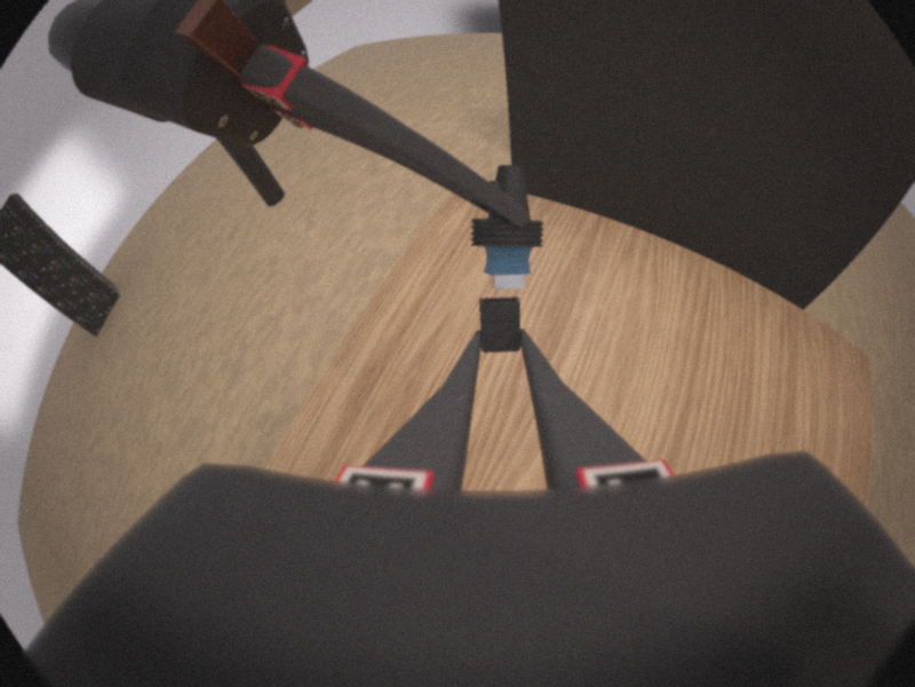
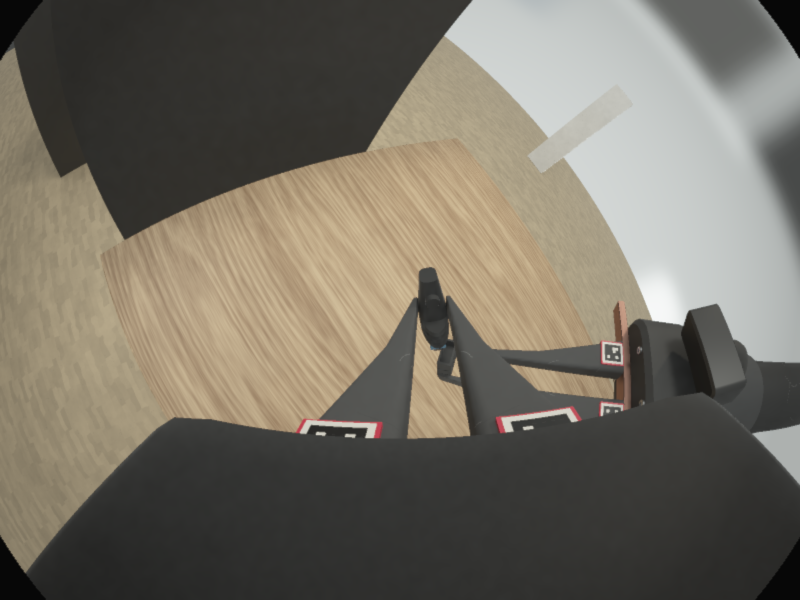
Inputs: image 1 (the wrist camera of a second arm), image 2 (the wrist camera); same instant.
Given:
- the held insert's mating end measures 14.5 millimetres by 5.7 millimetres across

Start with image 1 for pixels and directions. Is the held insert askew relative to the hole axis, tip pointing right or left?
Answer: left
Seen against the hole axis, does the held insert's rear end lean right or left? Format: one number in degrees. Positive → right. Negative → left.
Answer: 4
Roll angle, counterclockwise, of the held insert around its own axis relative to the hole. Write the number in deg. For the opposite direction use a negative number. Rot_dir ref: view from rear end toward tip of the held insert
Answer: 24
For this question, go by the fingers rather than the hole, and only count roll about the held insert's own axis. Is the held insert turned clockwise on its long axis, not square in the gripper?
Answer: no
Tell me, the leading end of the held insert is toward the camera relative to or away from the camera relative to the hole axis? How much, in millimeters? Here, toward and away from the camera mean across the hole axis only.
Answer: away, 8 mm
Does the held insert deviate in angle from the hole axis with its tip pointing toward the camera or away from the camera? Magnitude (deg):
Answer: toward, 4 degrees
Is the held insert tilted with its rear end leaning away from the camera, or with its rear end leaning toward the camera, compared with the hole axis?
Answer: away
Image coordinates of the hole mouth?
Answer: [499, 300]
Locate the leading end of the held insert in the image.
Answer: [506, 287]
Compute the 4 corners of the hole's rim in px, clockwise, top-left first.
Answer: [482, 298], [515, 297], [517, 302], [482, 303]
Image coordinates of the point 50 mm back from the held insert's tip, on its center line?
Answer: [509, 177]
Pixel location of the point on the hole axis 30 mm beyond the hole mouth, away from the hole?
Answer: [496, 231]
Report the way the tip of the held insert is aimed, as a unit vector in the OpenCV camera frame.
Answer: [-0.01, 0.93, 0.37]
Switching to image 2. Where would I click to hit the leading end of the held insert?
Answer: [436, 341]
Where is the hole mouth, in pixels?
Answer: [447, 351]
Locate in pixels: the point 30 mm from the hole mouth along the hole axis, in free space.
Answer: [447, 325]
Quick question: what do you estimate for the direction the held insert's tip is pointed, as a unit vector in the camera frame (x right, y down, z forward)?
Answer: [0.17, 0.67, 0.72]
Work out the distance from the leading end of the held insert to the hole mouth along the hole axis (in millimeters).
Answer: 3 mm
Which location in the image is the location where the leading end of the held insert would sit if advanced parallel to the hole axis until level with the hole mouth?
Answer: [436, 343]
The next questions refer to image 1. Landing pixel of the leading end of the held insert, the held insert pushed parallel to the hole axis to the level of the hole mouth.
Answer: [506, 294]
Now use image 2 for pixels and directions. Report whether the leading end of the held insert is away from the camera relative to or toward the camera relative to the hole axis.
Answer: away
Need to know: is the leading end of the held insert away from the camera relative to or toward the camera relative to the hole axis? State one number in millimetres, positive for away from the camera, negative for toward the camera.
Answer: 6
